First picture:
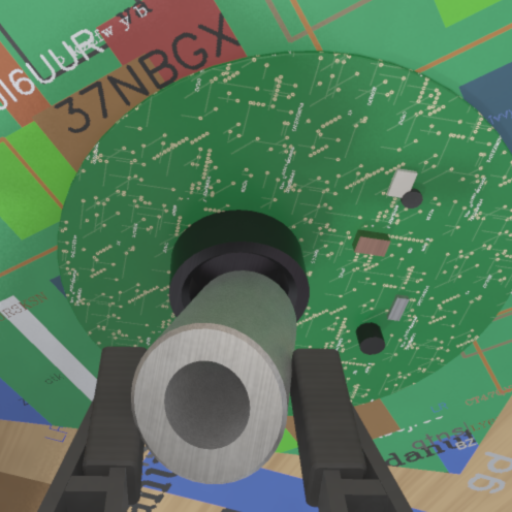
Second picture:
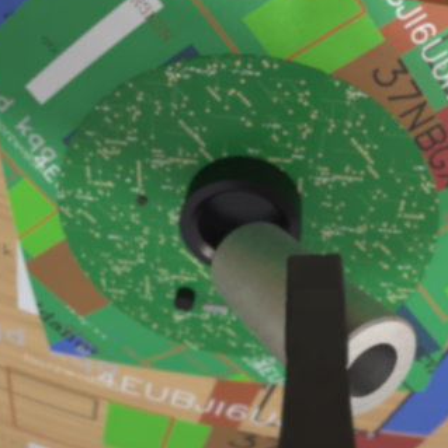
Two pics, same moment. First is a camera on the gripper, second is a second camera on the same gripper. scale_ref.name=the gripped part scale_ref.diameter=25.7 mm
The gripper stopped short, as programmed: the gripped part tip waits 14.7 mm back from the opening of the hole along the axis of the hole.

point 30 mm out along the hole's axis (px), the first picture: (246, 390)
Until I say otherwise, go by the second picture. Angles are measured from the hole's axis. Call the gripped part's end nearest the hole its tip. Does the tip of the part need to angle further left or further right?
Further right
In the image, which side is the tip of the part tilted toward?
Left
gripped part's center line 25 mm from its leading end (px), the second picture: (298, 306)
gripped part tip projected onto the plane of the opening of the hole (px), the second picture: (257, 231)
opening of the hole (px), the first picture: (239, 296)
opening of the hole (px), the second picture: (239, 231)
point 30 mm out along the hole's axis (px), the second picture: (228, 303)
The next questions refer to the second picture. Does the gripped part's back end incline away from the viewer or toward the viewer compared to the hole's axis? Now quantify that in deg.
19.5° toward
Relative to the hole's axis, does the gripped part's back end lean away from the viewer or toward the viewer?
toward
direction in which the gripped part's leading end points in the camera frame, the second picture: [-0.50, -0.23, 0.83]
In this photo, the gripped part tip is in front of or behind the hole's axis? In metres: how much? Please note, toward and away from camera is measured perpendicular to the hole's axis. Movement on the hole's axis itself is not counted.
0.0011 m in front
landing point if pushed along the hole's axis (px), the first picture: (240, 281)
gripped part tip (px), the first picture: (243, 323)
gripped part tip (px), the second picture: (253, 264)
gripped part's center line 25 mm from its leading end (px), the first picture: (230, 352)
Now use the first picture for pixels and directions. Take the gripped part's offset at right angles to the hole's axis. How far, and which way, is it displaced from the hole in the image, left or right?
0.6 mm right
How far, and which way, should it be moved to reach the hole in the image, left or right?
0.6 mm left
